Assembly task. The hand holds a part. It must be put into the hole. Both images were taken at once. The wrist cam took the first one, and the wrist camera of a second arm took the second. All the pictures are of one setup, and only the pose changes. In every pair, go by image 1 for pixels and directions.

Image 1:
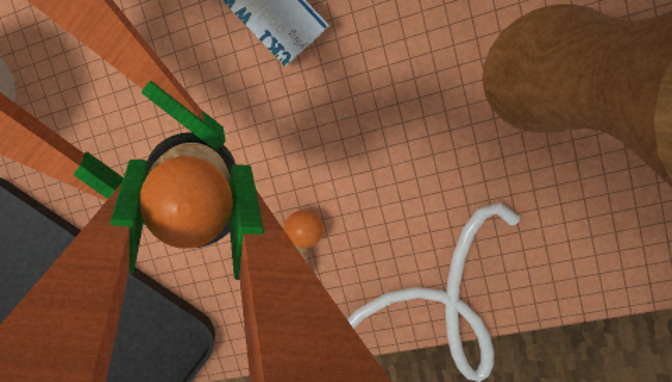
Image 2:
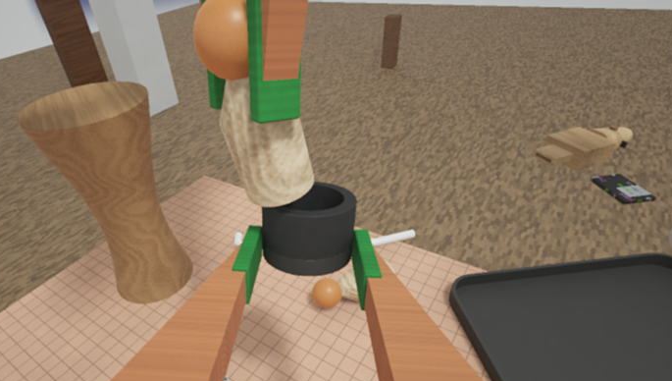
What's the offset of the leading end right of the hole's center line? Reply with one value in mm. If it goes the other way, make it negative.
0.2
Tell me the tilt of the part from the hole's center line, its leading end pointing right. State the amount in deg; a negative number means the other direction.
1
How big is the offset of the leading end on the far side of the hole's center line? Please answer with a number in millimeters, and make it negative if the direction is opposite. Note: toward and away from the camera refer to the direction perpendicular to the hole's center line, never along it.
-12.5
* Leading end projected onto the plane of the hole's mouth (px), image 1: (191, 171)

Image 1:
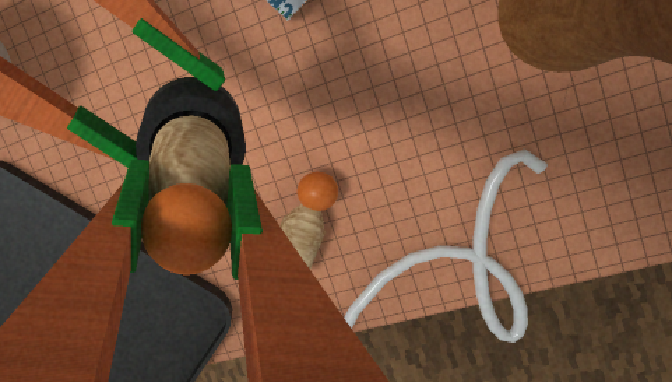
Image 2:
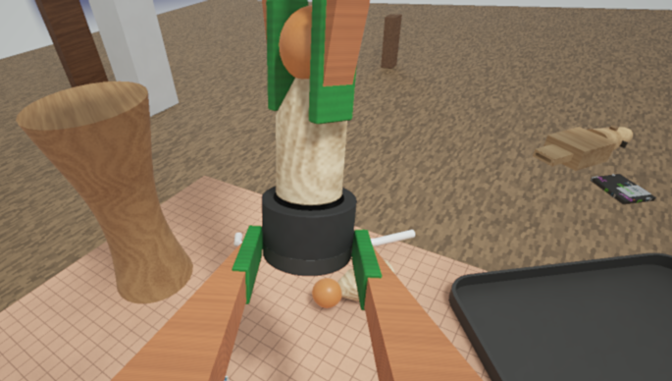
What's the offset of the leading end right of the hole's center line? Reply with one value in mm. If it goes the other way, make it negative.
0.0
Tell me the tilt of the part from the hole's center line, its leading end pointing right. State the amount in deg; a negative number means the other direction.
0
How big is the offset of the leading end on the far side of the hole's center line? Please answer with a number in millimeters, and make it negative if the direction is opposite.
0.0
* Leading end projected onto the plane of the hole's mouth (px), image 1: (190, 149)
